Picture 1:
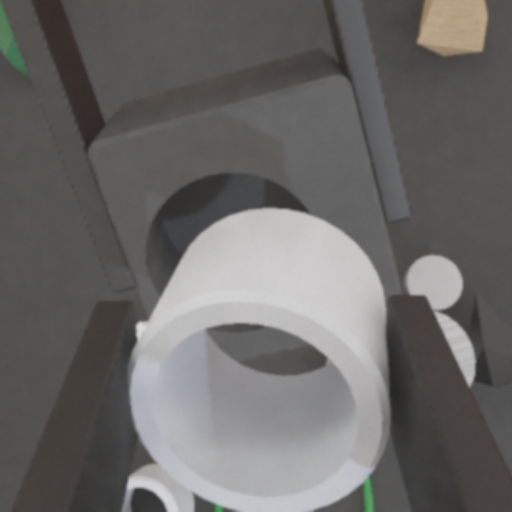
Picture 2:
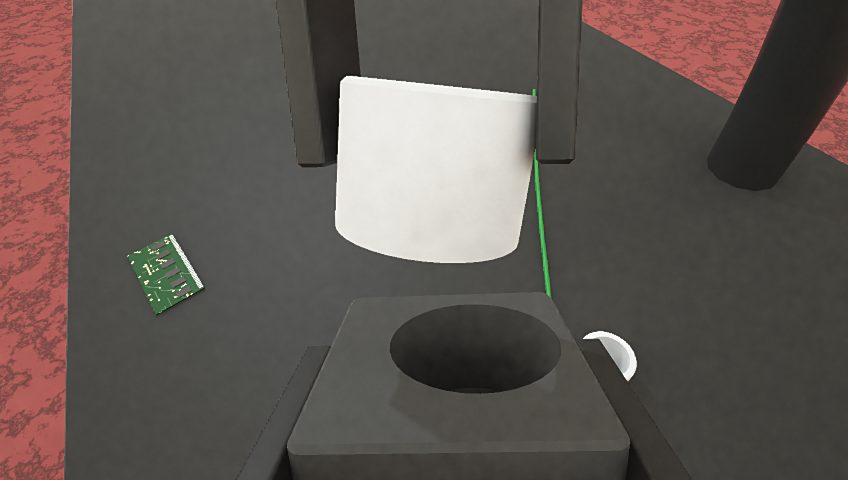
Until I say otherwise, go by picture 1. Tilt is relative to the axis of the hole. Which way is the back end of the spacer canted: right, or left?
It's canted left.

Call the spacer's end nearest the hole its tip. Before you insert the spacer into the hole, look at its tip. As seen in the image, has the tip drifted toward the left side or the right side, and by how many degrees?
The right side, 9.0 degrees

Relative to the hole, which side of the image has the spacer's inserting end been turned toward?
Right

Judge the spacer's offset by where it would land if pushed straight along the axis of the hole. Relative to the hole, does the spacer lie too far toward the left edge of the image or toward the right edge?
It lies too far toward the right edge.

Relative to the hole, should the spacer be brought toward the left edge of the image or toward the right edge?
It should be brought toward the left edge.

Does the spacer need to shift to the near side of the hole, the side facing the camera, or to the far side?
far
